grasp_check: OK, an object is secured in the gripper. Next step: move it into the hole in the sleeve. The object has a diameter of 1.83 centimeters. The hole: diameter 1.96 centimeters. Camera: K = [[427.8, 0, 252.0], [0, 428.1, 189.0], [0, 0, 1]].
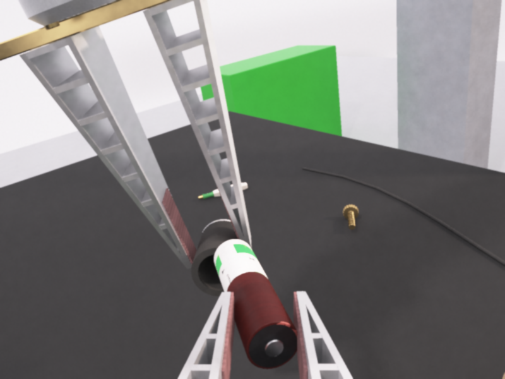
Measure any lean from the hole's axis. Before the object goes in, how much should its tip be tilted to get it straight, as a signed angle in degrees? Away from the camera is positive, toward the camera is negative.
-3°
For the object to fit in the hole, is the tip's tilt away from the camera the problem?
Yes
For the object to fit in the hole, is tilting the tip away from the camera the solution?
No
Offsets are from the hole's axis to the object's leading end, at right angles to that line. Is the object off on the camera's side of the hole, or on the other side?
the camera's side
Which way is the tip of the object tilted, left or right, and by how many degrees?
Left, 15 degrees
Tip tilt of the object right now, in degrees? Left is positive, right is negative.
+15°
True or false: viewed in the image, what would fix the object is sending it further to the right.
False
